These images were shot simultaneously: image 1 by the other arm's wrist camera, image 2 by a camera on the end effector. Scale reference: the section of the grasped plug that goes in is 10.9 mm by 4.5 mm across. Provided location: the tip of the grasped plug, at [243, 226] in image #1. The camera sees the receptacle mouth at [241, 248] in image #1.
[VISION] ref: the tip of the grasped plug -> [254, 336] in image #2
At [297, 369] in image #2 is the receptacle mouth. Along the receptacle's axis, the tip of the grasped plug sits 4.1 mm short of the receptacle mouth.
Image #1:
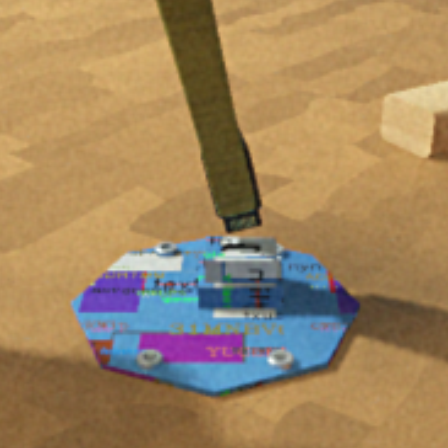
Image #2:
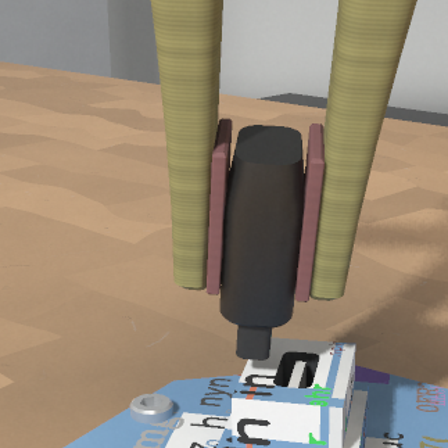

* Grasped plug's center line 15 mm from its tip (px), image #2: [261, 244]
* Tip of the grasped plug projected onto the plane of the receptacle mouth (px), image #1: [243, 238]
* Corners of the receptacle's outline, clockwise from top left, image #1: [221, 243], [261, 244], [261, 253], [220, 252]
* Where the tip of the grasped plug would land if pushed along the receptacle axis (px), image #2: [254, 363]

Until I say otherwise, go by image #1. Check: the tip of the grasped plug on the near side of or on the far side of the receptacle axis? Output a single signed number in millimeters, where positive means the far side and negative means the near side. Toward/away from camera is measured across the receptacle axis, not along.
+6.1

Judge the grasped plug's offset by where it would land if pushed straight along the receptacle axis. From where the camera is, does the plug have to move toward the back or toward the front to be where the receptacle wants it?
front
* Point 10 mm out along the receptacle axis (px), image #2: [297, 301]

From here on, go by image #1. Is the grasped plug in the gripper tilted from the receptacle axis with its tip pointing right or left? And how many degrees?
12.6° right

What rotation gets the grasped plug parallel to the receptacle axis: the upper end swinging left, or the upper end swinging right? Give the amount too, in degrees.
12.6° right
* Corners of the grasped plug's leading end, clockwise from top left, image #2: [240, 312], [271, 315], [269, 362], [235, 359]

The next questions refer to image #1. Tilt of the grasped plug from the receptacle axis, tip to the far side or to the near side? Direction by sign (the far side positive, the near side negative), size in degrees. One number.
+6.3

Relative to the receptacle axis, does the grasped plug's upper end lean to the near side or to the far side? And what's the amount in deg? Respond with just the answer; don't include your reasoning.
6.3° to the near side

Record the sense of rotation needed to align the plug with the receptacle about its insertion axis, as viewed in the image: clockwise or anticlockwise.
clockwise
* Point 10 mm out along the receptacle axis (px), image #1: [241, 217]

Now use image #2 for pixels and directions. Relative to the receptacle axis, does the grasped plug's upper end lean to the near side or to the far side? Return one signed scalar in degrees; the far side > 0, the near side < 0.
-13.4

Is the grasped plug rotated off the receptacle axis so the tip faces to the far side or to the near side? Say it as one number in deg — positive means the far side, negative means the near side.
+13.4
